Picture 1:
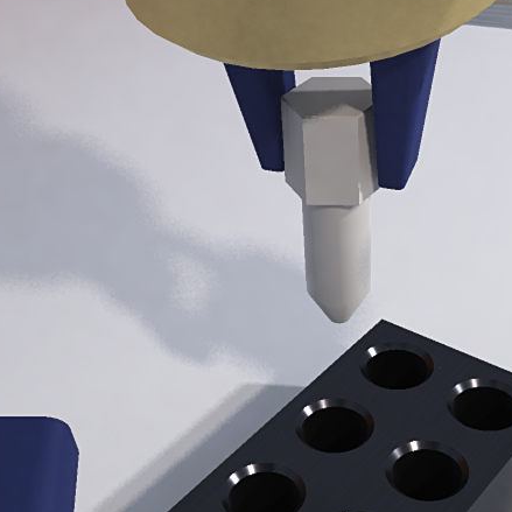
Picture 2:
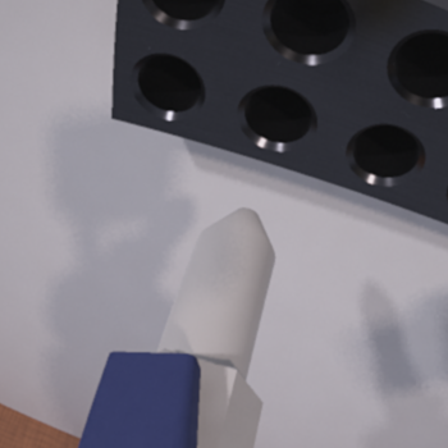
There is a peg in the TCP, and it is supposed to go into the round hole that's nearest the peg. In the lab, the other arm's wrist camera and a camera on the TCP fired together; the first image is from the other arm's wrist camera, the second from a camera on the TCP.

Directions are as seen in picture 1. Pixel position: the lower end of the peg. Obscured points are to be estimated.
(339, 316)
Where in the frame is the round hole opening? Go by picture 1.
(334, 424)
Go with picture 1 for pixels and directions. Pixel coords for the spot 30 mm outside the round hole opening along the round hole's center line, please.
(331, 346)
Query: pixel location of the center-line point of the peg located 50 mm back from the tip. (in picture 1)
(334, 151)
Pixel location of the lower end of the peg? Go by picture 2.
(246, 216)
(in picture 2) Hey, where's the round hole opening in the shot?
(276, 119)
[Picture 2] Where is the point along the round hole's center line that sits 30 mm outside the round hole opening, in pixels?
(252, 189)
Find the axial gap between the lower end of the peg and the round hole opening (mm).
42 mm
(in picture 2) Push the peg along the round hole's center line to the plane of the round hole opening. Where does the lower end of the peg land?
(282, 111)
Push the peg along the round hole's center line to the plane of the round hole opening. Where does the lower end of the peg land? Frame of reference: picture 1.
(342, 431)
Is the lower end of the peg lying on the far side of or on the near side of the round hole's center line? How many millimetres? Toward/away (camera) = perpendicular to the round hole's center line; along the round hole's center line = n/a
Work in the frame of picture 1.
near side, 3 mm
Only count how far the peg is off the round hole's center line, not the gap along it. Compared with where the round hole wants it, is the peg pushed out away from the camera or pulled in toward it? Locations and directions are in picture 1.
Pulled in
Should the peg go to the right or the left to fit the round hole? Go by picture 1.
It should go to the left.
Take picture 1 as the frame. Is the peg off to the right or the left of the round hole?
It's off to the right.
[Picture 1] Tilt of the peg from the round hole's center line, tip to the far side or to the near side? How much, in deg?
0°
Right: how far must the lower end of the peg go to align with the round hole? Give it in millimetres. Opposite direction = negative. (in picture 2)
-1
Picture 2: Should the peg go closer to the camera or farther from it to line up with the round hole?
Farther
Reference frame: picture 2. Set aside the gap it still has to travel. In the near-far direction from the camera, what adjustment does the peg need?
Move it farther from the camera.
